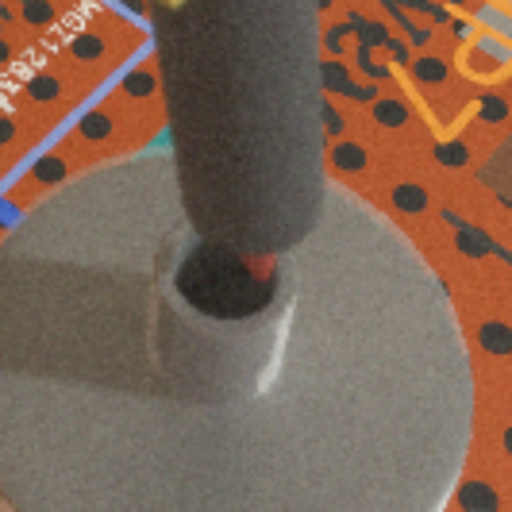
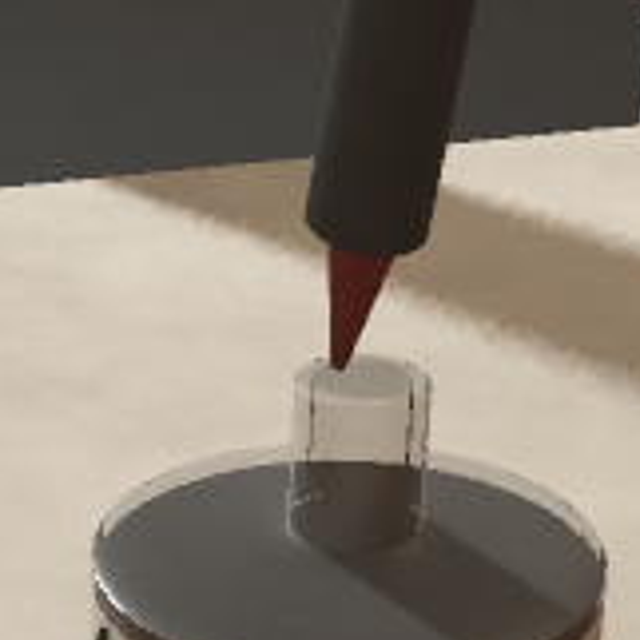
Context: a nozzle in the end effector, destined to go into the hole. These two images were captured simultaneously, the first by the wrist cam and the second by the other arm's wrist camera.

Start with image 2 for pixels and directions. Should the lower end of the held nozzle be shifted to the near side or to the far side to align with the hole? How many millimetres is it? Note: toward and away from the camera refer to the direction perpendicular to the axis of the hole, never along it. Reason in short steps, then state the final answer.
Image 2: tip at (338, 367), hole at (363, 378)
Image 1: tip at (261, 273), hole at (225, 271)
Let g be the gap along the axis, d the offset away from image 2's camera, and s the offset to the right in image 2
s ≈ -3.2 mm
In image 2 it looks 1.3 mm out along the axis: 0.92 g + 0.4 d = 1.3
In image 1 it looks 0.6 mm out along the axis: 0.47 g - 0.6 d - 0.64 s = 0.6
Solving: g = 0.3 mm, d = 2.6 mm
So: 2.6 mm to the near side
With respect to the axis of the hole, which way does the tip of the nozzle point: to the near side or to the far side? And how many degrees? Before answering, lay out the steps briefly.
If it were straight, the nozzle would be seen about 67° from end-on
It's seen about 63° from end-on
Its back end leans 67 - 63 = 4° to the near side, so its tip points to the far side
So: 4° to the far side
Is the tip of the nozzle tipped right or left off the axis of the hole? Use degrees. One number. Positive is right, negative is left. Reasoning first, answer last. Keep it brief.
Tip at (338, 367)
30 mm back along its center line: (380, 152)
If it were straight, that would be at (350, 143)
The difference has a component of 30.6 px right
At about 8.2 px/mm, that's 30.6 / 8.2 = 3.7 mm
Its back end leans asin(3.7 / 30) = 7° that way, so its tip points left
So: -7
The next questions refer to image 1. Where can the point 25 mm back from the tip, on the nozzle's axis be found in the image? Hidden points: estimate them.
(250, 170)
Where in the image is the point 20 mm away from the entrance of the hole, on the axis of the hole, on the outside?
(239, 187)
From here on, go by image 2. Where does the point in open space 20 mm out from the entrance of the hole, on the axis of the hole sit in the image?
(372, 230)
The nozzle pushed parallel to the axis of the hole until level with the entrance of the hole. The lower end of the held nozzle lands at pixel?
(338, 369)
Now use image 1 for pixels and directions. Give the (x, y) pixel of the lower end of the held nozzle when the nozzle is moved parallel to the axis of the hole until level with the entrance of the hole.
(260, 274)
